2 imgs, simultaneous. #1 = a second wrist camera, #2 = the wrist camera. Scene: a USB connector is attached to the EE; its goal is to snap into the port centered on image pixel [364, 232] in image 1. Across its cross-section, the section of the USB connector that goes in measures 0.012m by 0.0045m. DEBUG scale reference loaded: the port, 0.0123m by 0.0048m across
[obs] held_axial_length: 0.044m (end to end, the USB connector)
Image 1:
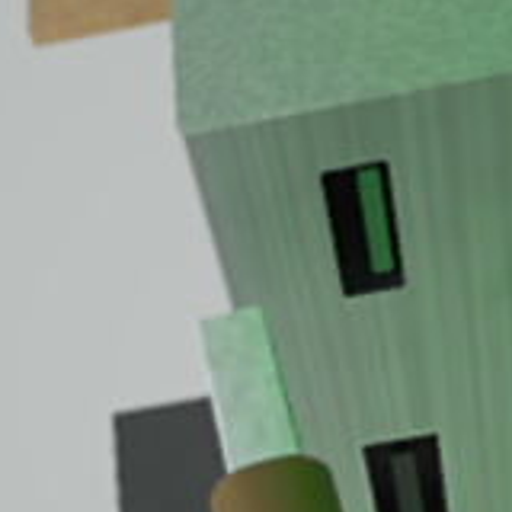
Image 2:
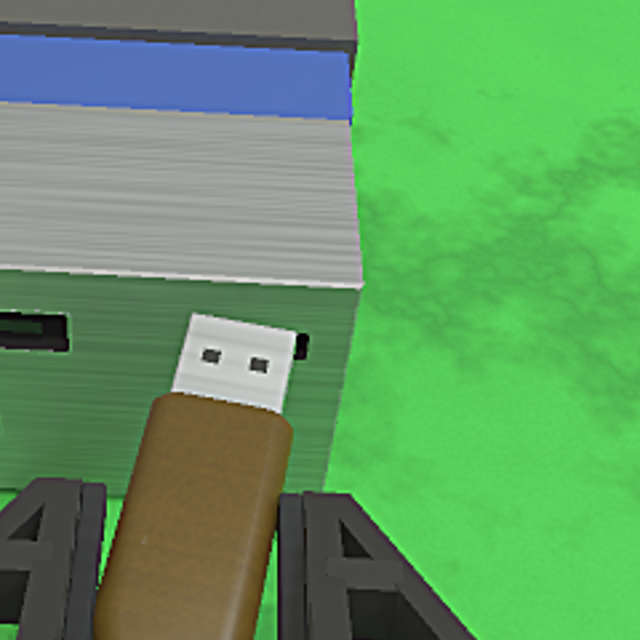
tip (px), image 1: (243, 359)
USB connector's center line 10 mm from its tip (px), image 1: (274, 485)
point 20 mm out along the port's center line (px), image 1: (407, 454)
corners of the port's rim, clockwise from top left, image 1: (318, 172), (388, 158), (406, 287), (343, 299)
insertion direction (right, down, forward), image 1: [-0.09, -0.75, 0.66]
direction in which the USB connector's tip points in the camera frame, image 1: [-0.22, -0.82, 0.53]
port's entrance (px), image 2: (258, 344)
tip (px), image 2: (243, 333)
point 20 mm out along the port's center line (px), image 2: (257, 473)
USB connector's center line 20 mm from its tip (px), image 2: (207, 481)
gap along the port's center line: 7.6 mm
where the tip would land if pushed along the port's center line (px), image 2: (244, 287)
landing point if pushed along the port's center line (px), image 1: (236, 281)

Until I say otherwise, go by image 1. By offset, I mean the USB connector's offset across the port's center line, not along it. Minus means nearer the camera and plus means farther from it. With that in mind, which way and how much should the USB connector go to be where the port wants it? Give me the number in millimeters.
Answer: -3.0 mm

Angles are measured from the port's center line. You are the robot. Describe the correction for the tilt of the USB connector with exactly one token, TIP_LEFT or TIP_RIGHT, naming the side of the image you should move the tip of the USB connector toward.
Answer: TIP_RIGHT

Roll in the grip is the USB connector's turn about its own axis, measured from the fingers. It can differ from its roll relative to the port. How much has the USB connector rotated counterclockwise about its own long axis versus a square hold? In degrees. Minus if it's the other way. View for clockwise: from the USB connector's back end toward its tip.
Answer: 0

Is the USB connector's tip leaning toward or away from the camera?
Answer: It's leaning toward the camera.

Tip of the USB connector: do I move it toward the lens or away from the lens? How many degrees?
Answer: Away from the lens, 9°
